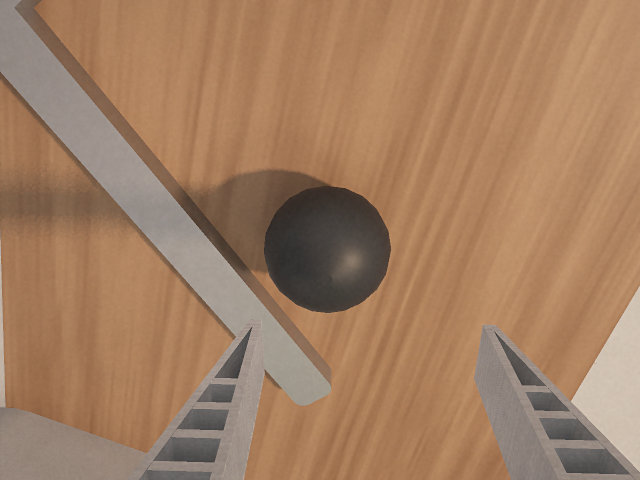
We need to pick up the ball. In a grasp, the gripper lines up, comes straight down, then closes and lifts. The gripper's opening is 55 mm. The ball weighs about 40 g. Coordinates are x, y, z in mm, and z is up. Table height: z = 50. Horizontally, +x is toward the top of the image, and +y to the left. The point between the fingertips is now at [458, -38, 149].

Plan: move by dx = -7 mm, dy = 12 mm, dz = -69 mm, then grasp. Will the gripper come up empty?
No
